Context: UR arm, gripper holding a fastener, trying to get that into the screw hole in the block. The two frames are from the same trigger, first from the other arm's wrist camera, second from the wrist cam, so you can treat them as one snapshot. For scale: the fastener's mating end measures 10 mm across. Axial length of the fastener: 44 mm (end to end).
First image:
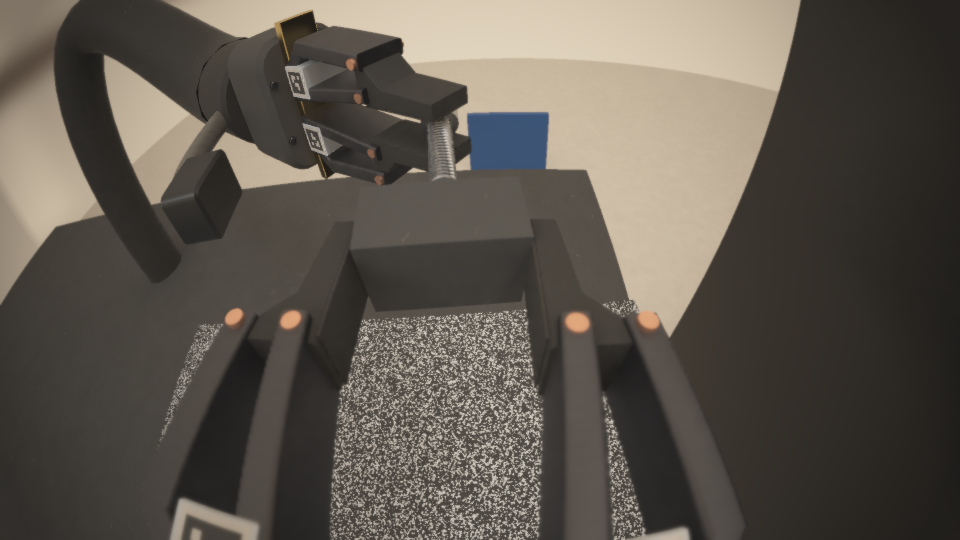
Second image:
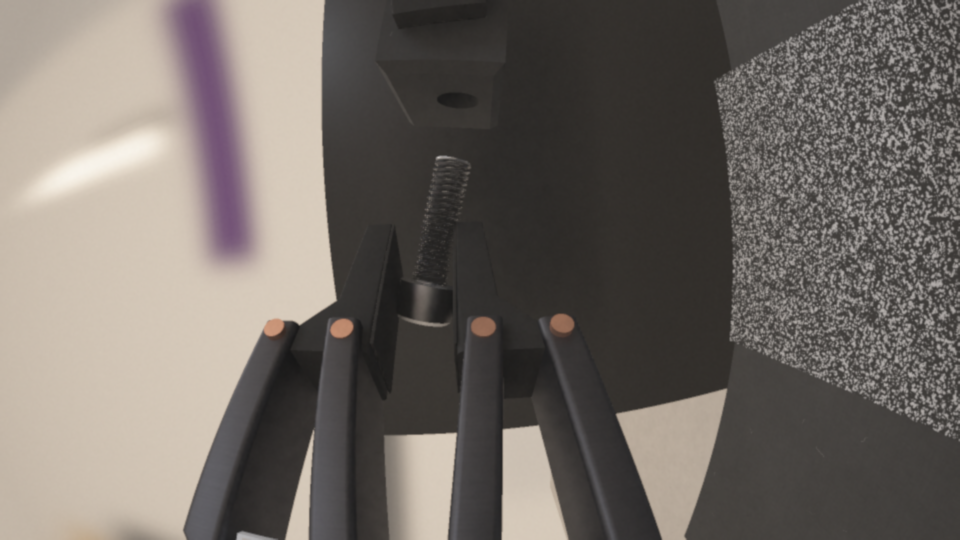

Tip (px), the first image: [443, 186]
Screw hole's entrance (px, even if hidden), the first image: [431, 220]
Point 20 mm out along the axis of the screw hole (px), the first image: [431, 180]
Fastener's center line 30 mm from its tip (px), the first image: [439, 130]
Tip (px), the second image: [453, 161]
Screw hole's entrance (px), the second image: [458, 100]
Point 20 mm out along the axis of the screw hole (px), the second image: [452, 171]
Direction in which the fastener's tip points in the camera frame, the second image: [0.19, -0.98, -0.04]
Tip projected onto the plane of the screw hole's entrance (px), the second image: [458, 106]
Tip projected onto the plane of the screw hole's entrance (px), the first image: [444, 219]
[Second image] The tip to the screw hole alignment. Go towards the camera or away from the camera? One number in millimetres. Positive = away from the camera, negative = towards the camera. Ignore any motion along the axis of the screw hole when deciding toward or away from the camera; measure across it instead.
-4.1
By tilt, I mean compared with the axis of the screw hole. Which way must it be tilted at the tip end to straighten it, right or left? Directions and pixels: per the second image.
left
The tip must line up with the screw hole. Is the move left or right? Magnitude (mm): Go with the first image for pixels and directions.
Left, 4.1 mm
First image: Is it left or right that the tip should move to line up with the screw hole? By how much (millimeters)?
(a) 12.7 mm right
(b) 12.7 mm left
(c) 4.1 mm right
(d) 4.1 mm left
d
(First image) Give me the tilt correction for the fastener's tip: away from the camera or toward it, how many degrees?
Toward the camera, 7°
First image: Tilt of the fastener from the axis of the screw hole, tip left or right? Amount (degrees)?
Right, 1 degree
